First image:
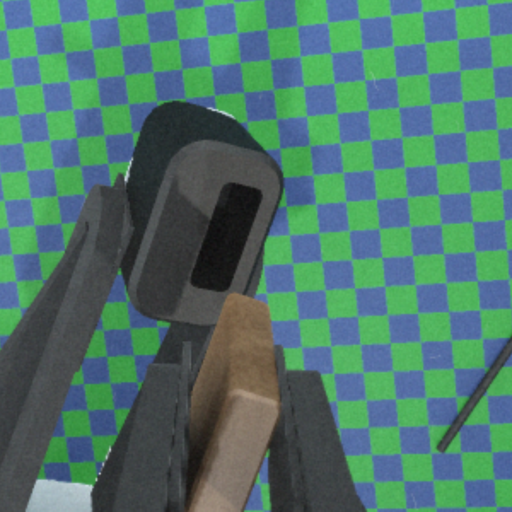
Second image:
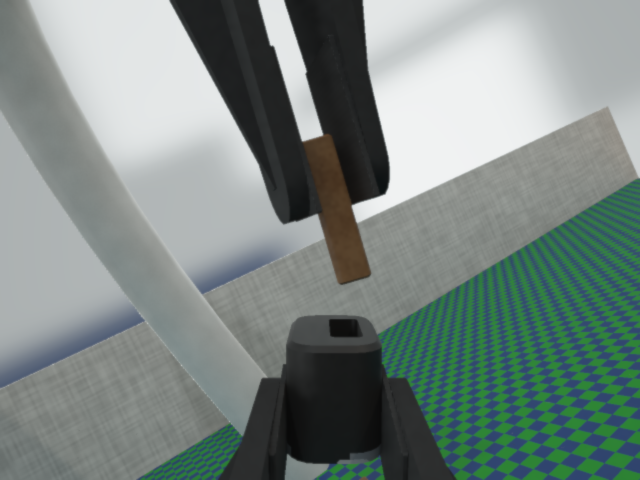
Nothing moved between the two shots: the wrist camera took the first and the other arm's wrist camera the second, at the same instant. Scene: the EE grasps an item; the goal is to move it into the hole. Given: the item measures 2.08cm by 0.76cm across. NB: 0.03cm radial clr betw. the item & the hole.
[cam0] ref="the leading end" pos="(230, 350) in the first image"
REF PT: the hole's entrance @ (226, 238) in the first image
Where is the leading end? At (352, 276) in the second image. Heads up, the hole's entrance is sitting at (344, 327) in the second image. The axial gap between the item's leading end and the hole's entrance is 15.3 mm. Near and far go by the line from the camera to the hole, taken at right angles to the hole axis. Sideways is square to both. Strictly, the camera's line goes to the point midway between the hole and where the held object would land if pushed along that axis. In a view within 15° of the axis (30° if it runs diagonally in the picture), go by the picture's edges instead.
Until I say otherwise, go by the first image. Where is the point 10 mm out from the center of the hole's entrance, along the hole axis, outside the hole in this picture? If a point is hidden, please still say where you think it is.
(241, 263)

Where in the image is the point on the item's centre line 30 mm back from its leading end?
(231, 458)

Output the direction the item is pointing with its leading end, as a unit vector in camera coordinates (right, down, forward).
[0.02, -0.18, 0.98]

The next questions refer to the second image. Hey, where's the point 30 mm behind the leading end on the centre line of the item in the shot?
(316, 152)

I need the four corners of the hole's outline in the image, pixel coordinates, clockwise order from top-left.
(328, 318), (357, 318), (363, 337), (330, 337)

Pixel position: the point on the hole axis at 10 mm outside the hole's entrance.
(344, 289)

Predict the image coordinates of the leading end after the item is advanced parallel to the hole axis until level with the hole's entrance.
(352, 340)

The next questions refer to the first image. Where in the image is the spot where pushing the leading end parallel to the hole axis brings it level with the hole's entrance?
(208, 305)

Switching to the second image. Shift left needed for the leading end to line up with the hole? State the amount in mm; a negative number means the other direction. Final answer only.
2.0

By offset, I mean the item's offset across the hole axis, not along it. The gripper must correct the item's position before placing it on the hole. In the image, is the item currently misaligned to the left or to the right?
To the right

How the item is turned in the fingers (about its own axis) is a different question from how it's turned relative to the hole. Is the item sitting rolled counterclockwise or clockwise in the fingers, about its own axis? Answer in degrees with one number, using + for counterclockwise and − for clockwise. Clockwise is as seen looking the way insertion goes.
-17

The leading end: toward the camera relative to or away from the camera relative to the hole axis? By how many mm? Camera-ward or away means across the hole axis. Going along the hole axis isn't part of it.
toward, 13.6 mm

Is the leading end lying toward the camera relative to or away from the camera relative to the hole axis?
toward

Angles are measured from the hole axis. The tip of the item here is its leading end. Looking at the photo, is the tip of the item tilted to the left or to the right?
To the right.

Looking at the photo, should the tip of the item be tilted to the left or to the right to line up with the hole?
To the left.

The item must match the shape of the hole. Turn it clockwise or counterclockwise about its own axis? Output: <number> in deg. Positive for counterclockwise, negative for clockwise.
0

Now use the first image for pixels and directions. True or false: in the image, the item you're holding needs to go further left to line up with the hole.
False

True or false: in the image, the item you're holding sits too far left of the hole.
True
